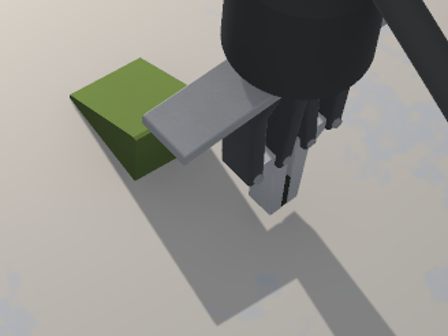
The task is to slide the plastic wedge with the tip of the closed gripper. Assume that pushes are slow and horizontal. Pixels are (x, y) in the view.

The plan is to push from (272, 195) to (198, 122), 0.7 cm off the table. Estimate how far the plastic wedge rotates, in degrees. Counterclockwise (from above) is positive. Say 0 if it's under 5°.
14
